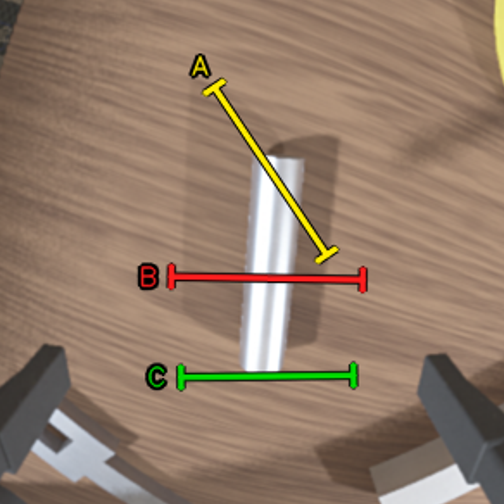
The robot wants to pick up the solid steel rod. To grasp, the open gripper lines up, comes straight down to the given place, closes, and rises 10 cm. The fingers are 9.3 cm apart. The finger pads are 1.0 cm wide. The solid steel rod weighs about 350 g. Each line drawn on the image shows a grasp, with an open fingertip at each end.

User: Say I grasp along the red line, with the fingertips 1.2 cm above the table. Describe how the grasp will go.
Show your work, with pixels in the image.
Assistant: Open fingertips: [171, 276] and [362, 279]
Way in: clear.
The fingers overlap it by 1.1 cm from their tips.
Width at the pads: 2.2 cm
Once gripped, the pads press on it about 5° from head-on.
Weight: about 350 g
Center of mass: [269, 267], 0.6 cm horizontally from the middle of where it's gripped
The pads can hold that.
Answer: It's held firmly, and lifts cleanly.
